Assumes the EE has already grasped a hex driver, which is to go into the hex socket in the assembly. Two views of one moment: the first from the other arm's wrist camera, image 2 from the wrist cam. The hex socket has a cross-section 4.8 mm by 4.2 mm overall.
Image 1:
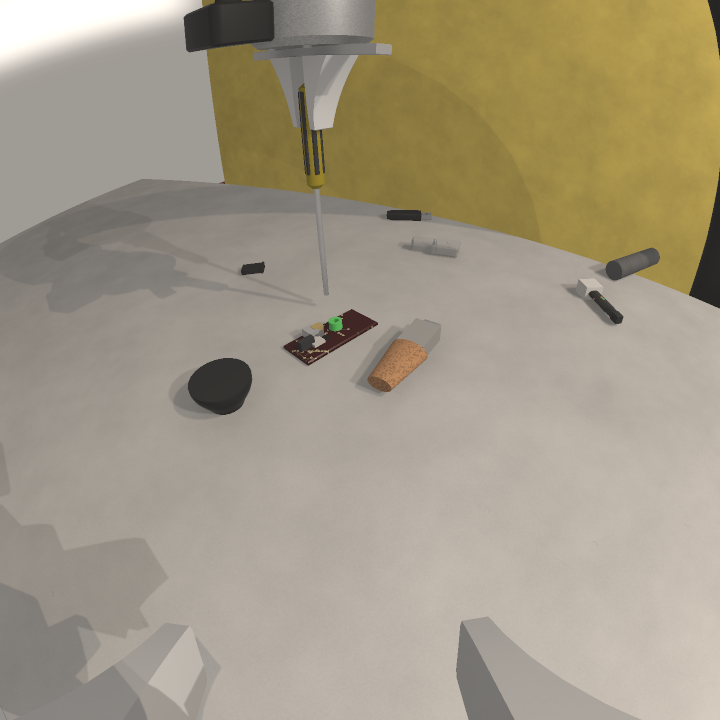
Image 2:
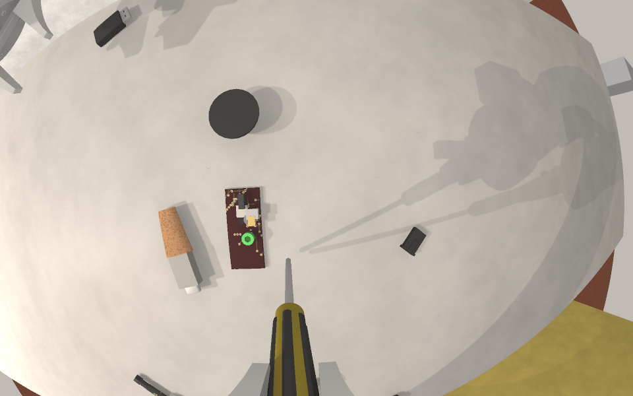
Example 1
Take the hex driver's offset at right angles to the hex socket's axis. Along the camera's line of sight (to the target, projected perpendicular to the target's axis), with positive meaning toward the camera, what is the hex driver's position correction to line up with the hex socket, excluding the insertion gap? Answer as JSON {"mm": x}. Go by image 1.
{"mm": 32}
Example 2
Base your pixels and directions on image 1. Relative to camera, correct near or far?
Near
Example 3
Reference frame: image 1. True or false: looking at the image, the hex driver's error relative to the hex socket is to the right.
False
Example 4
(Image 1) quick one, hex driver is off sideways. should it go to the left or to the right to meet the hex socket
to the right
